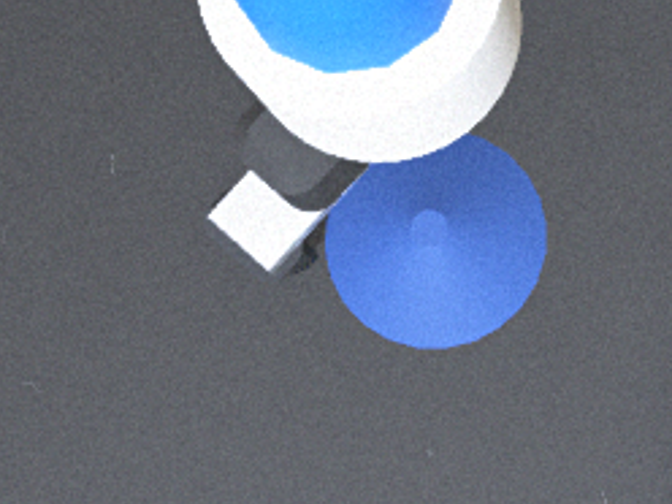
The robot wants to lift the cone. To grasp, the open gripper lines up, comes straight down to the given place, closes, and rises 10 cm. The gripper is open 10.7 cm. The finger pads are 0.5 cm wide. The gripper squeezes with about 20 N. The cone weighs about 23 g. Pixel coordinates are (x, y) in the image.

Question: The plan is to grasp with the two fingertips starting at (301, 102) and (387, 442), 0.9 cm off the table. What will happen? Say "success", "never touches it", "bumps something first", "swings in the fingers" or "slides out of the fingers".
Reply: never touches it
